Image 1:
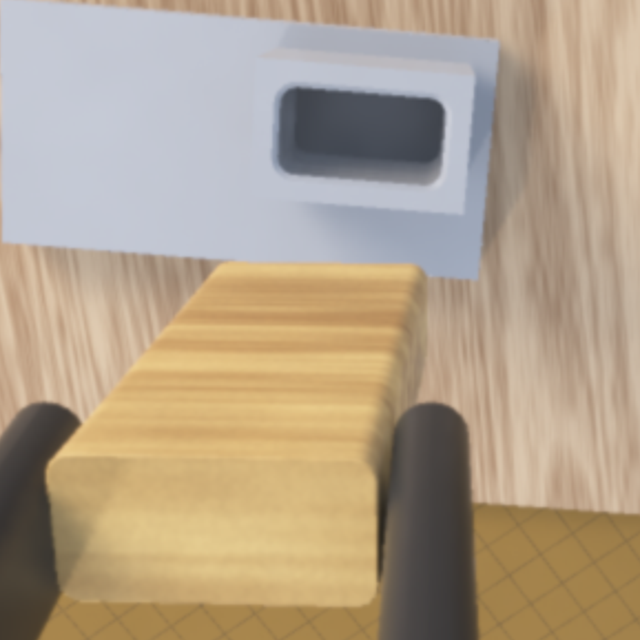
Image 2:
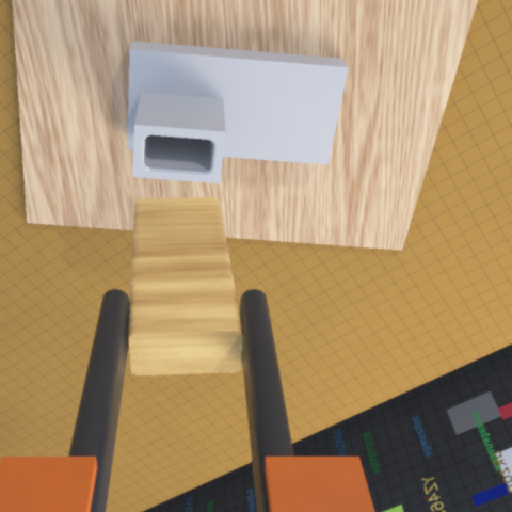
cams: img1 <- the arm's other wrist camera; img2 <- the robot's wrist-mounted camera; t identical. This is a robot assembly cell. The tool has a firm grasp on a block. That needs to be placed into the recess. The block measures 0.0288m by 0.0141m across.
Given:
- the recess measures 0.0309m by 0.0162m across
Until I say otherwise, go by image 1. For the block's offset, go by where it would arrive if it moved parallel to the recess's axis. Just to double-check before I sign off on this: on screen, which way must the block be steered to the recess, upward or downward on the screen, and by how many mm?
Upward, 15.1 mm

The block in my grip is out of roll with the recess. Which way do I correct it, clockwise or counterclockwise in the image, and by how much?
Clockwise, by 5°.

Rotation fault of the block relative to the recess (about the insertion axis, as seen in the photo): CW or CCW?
CCW

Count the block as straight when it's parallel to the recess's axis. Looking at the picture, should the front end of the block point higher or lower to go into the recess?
lower

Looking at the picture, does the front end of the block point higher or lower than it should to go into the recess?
higher

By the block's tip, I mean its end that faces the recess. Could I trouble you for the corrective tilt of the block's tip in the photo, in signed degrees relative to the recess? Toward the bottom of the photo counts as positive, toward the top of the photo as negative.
+2°

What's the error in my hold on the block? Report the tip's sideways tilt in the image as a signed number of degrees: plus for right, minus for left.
3°

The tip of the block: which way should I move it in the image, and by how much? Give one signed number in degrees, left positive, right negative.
3°

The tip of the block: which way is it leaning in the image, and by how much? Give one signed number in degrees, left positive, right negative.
-3°

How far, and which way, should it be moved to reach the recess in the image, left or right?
2.0 mm right

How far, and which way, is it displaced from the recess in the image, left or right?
2.0 mm left

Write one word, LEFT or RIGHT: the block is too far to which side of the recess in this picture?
LEFT
